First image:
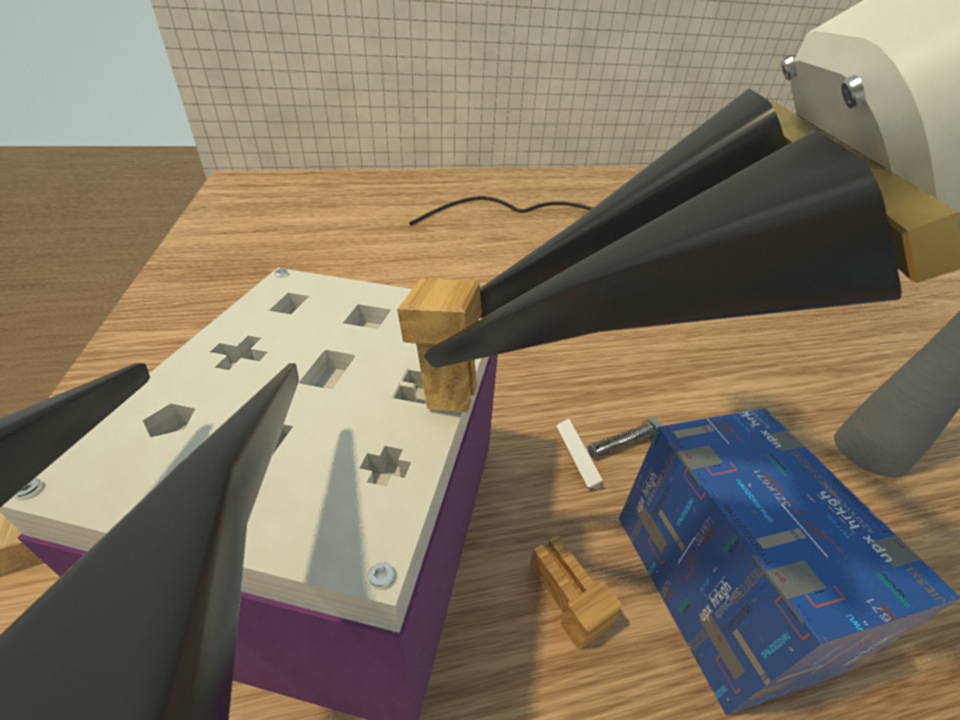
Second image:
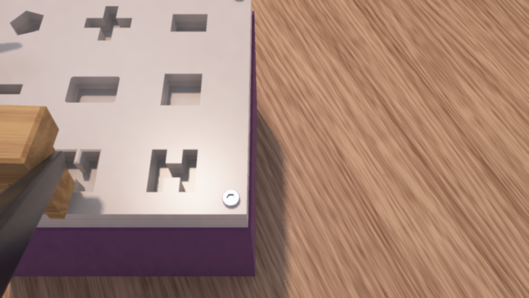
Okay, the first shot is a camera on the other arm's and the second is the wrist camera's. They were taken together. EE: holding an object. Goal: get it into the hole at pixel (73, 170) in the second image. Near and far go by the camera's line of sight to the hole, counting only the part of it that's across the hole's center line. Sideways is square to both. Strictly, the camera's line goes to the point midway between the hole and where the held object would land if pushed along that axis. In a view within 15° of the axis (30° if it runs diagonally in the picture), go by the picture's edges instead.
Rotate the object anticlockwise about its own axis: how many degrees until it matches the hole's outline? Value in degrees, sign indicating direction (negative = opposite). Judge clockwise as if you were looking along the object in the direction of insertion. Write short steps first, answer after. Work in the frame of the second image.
Across its tip, its midline runs from (31, 200) to (68, 201)
Matched to the hole, that would run from (31, 200) to (68, 201)
So it's rolled about 0°
So: 0

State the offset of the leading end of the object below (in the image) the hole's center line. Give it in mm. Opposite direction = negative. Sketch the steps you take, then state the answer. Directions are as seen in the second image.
Tip at (50, 201), hole at (73, 170)
Gap along the axis ≈ 1.4 mm
Pushed straight in, it lands at (52, 202)
Its miss has a component of 38.6 px toward the bottom of the picture
Scale that way ≈ 3.0 px/mm
Offset = 38.6 / 3.0 = 12.9 mm
So: 12.9

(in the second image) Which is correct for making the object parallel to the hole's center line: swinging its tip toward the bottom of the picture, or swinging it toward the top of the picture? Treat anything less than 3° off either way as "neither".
Up
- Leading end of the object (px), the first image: (452, 399)
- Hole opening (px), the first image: (422, 386)
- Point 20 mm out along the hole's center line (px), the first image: (421, 341)
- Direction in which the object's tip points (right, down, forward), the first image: [0.06, 0.83, 0.56]
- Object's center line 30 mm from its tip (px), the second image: (13, 152)
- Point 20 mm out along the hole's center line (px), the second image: (48, 144)
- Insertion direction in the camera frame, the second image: [0.00, 0.47, 0.89]
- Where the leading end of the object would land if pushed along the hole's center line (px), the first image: (452, 401)

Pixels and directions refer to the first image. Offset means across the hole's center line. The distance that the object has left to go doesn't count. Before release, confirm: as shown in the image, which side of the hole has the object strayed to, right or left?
Right

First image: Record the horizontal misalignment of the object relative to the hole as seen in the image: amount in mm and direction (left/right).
10.5 mm right
